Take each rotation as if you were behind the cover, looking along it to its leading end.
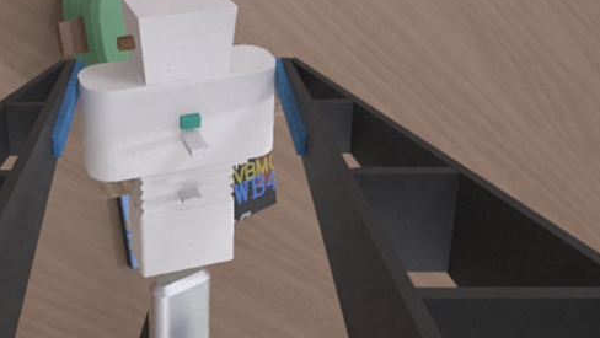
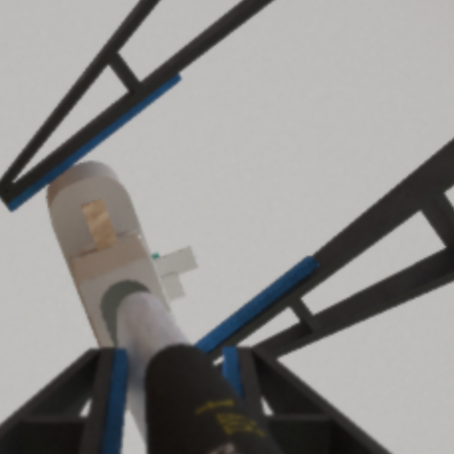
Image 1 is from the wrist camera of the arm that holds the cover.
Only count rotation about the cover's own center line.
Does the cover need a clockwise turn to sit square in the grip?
Yes
